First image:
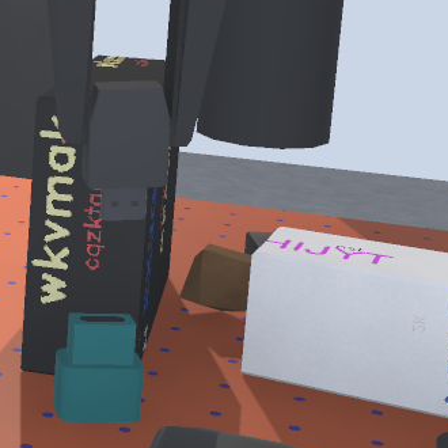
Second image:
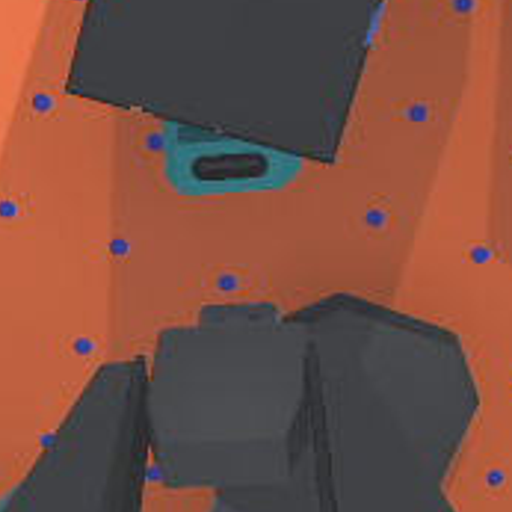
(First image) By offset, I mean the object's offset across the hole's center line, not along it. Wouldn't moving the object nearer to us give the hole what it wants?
No
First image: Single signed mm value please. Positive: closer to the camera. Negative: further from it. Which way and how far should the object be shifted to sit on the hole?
-8.5
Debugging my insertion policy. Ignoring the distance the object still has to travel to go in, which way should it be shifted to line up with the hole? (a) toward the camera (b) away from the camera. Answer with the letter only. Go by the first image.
b
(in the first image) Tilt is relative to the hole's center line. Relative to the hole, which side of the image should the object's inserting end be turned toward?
Left
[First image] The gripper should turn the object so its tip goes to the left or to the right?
So the tip goes to the left.
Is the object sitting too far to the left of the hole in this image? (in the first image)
No
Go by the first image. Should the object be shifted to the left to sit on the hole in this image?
Yes
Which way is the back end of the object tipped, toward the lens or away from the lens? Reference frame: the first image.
Toward the lens
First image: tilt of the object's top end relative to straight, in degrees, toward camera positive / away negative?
+8.9°
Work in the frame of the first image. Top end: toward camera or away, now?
toward
